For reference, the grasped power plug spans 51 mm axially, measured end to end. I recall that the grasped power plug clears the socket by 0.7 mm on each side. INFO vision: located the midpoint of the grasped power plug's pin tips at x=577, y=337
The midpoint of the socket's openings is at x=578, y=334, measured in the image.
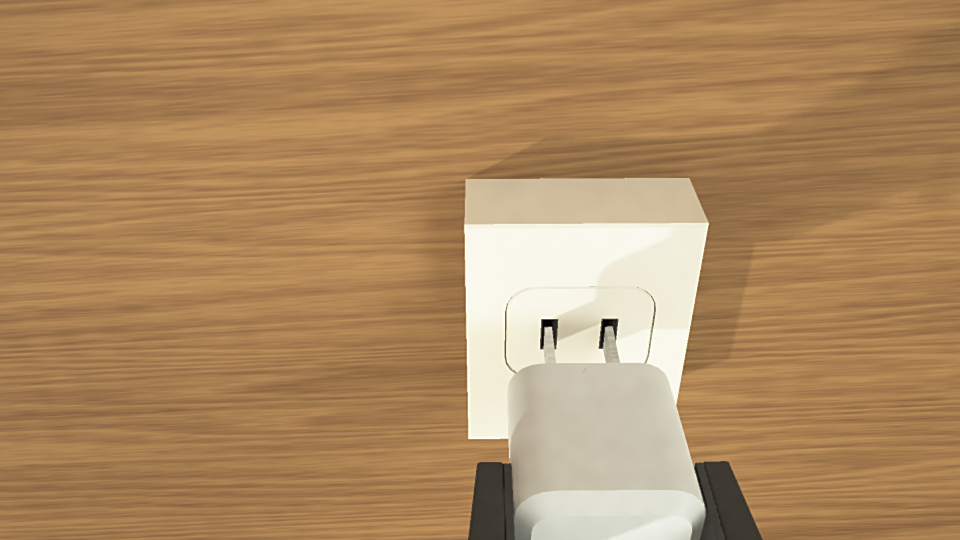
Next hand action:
It's lined up and straight, so slide it straight in.
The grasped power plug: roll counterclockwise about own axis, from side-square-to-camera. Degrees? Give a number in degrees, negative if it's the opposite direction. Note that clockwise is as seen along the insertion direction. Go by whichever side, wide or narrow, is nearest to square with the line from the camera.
-11
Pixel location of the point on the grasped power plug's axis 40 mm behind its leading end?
x=601, y=485
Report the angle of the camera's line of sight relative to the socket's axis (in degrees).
40°
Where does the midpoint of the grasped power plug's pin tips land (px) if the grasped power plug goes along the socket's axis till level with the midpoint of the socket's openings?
x=576, y=332
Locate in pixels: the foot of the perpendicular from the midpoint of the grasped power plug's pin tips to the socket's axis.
x=579, y=338
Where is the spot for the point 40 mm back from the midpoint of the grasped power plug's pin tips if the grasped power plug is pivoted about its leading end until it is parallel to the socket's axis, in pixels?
x=600, y=486
